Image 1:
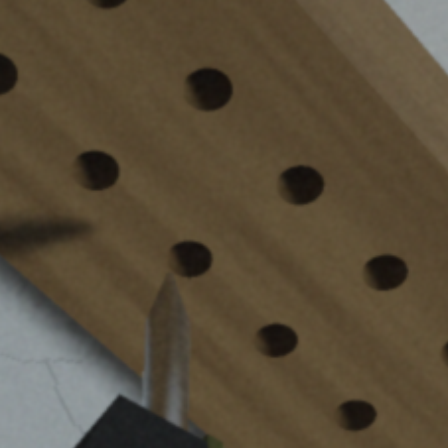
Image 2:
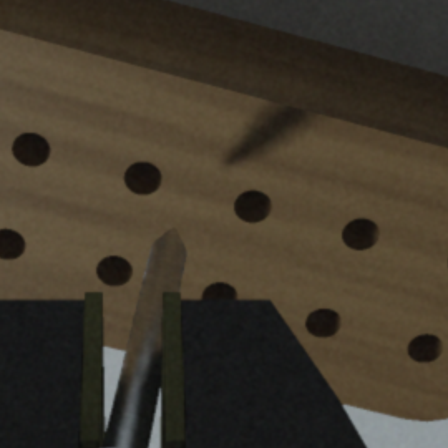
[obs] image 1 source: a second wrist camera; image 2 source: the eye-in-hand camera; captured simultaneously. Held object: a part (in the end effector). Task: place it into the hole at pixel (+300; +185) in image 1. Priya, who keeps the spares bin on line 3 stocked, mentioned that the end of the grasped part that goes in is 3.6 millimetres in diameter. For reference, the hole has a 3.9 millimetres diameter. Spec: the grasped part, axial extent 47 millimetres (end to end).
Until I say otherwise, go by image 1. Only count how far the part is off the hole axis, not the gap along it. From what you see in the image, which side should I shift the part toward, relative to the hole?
The right
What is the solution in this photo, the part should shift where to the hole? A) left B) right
B
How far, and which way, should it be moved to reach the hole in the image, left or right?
10.7 mm right
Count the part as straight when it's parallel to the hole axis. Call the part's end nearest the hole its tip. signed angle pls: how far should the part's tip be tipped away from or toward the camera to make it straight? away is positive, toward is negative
+7.5°
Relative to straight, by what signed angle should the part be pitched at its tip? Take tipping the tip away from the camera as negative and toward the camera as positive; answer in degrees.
-7.5°
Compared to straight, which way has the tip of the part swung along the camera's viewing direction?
Toward the camera
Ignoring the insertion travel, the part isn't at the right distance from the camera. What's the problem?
It's too far from the camera.
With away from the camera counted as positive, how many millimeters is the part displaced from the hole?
3.6 mm
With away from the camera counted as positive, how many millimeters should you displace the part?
-3.6 mm
